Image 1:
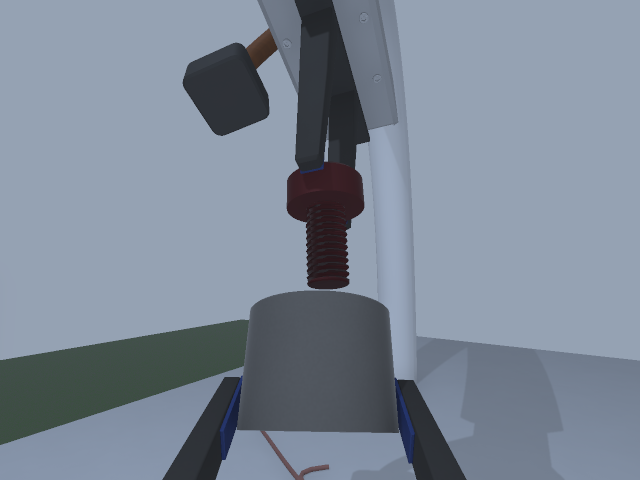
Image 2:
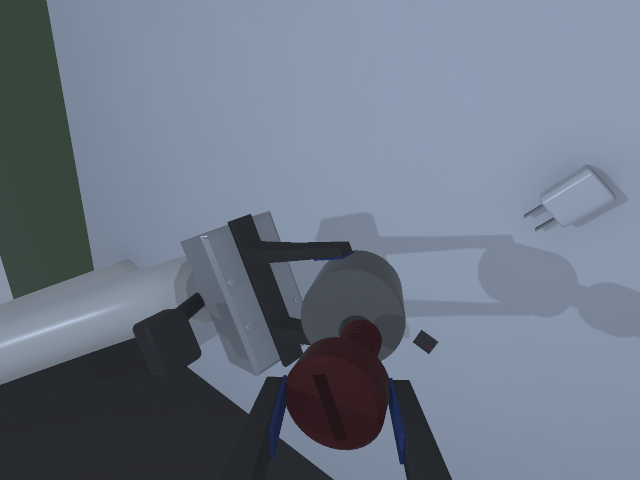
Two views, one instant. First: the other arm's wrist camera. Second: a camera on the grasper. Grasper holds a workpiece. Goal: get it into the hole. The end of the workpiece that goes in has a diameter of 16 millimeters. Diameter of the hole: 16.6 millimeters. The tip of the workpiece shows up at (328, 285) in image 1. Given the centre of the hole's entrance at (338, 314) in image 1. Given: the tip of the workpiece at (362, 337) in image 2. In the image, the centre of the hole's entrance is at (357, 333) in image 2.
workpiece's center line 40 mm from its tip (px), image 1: (324, 187)
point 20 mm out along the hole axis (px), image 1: (338, 260)
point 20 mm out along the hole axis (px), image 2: (352, 357)
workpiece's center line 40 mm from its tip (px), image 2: (333, 400)
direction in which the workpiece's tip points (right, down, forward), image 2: [0.33, -0.21, 0.92]
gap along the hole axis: 0.0122 m
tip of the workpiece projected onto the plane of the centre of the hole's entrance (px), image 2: (364, 323)
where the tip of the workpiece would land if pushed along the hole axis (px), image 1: (328, 318)
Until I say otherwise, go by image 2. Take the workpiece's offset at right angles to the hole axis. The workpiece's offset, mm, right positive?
2.6 mm
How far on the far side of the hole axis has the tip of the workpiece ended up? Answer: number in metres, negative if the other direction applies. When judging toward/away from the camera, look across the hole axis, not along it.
-0.0052
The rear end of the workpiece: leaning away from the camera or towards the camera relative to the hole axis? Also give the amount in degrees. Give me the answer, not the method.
away, 1°
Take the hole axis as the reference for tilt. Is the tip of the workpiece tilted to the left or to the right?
The tip is tilted to the right.
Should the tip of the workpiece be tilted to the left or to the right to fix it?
The tip should be tilted to the left.
